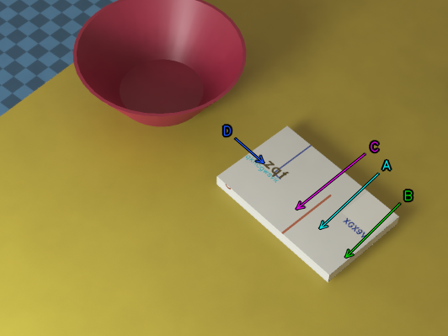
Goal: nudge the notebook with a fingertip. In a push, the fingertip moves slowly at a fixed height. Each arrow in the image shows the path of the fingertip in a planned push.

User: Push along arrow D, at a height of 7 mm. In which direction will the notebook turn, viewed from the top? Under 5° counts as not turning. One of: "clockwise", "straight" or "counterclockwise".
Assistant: straight
